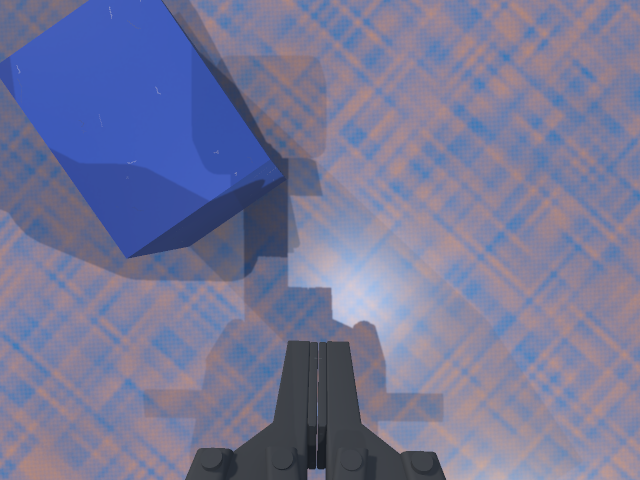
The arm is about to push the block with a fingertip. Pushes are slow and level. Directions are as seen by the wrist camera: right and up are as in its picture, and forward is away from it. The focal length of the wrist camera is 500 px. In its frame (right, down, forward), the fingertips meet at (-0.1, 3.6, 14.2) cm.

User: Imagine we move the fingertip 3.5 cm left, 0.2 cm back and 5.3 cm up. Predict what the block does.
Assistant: It slides along with almost no turn.

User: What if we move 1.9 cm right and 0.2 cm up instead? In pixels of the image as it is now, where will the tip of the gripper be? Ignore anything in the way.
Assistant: (384, 356)

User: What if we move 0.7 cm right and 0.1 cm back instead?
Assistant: (342, 366)

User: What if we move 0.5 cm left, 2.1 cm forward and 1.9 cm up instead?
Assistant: (304, 292)

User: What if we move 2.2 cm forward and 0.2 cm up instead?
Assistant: (318, 342)

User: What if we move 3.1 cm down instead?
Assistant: (318, 474)
